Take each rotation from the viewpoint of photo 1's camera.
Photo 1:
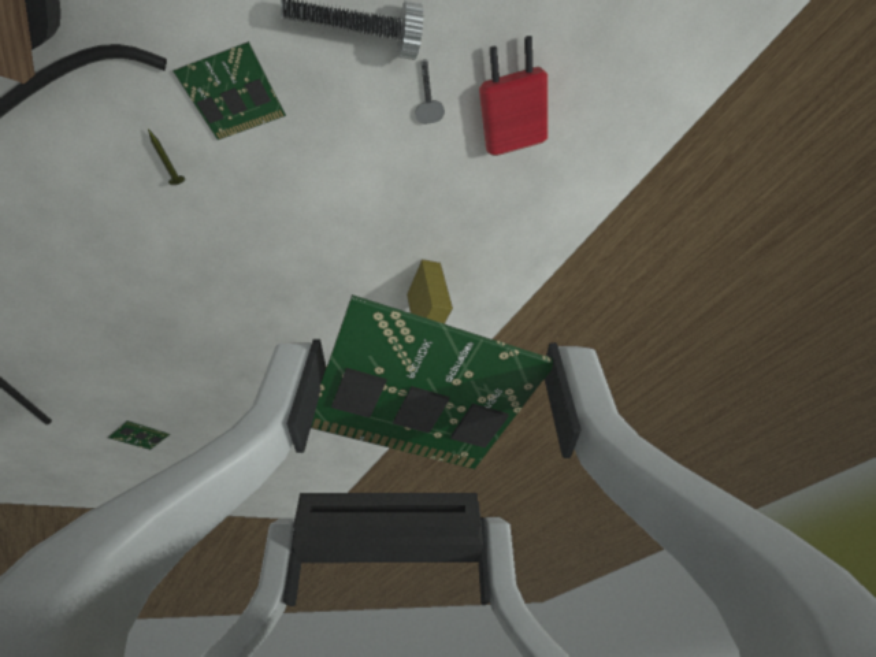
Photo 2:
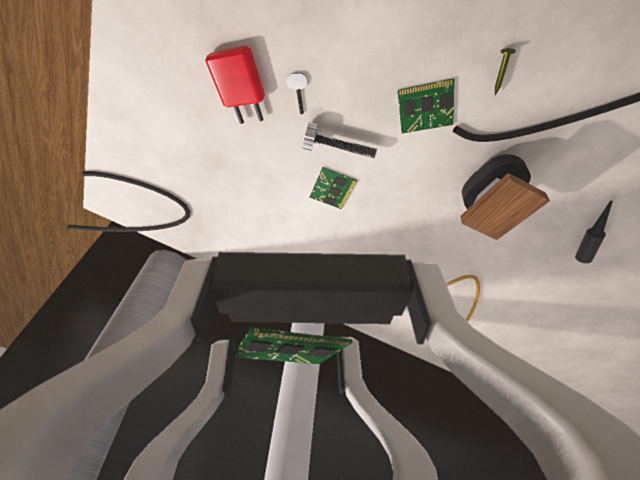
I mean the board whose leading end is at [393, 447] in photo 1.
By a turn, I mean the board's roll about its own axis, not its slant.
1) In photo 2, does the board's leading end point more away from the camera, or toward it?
Toward
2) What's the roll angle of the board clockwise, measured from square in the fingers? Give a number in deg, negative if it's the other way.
-1
